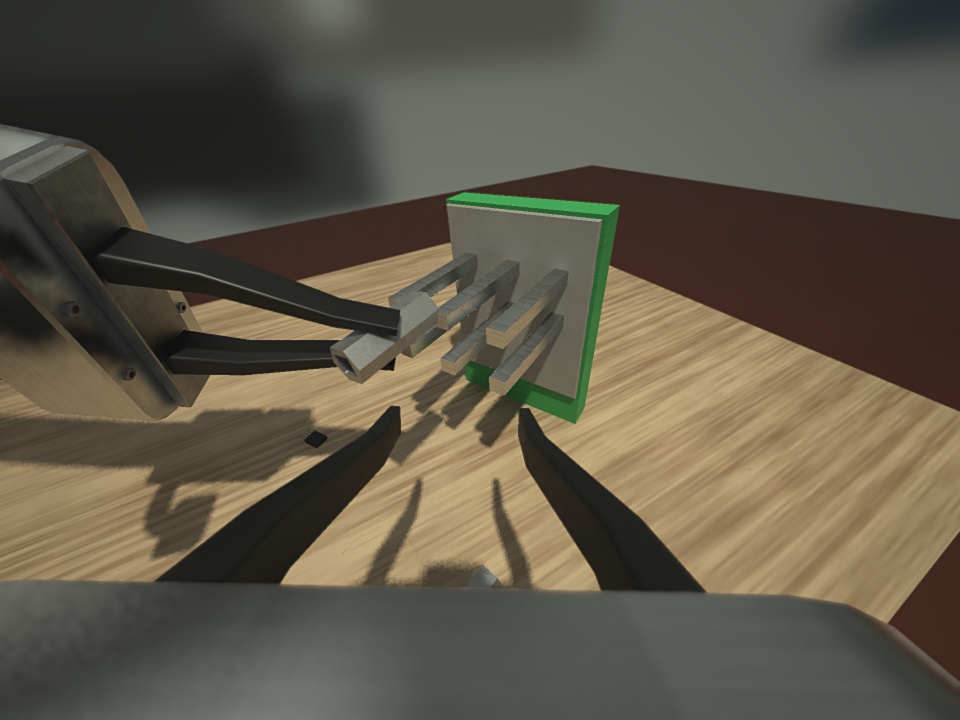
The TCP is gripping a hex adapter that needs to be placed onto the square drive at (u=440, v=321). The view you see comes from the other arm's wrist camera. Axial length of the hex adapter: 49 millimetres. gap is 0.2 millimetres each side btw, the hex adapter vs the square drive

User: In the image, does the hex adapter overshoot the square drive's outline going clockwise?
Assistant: No.

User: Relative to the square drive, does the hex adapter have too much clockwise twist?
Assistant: No.

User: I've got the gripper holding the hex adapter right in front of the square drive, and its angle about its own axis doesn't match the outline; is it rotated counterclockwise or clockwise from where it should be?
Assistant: It's rotated 11° counterclockwise from where it should be.

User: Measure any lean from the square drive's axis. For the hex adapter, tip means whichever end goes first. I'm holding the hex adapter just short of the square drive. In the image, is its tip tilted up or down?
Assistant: Up

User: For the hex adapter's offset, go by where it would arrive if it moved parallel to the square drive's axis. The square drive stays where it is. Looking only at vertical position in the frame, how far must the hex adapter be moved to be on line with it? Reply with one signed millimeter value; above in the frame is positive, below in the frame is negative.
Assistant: -10 mm

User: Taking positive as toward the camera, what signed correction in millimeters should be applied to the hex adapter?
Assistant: -6 mm

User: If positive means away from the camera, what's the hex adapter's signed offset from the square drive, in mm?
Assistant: -6 mm

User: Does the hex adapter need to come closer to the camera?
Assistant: No.

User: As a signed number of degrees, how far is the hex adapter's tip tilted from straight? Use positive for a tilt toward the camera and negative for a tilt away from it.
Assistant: +3°
